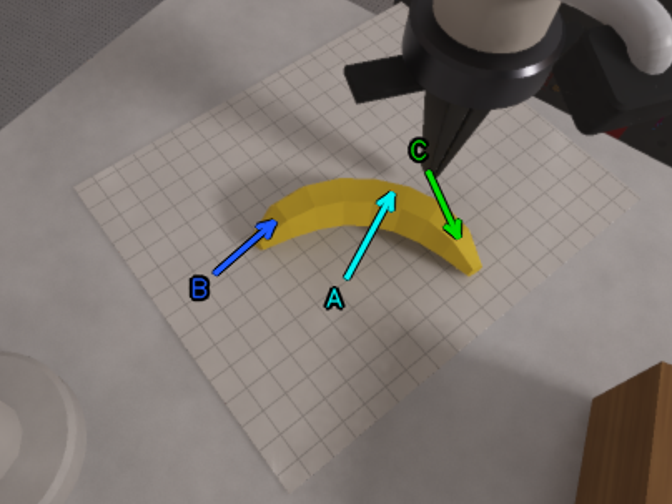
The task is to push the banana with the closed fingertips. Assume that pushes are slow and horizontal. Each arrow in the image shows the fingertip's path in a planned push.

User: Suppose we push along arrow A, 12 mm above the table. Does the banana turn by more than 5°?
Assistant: Yes
